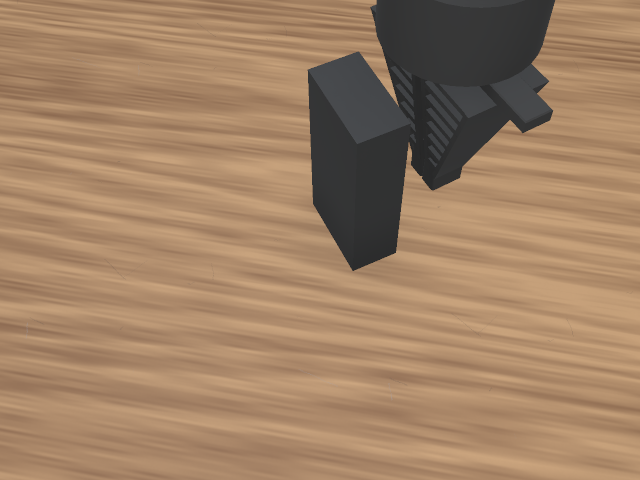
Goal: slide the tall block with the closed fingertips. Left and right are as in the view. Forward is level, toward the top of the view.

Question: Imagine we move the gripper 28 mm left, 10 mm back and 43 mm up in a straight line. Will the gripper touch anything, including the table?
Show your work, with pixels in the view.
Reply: Path of the gripper's tip: (435, 170) to (378, 123)
Height above the table: 20 mm to 63 mm
After 28 mm, a finger hits the tall block at (358, 51).
Answer: Yes
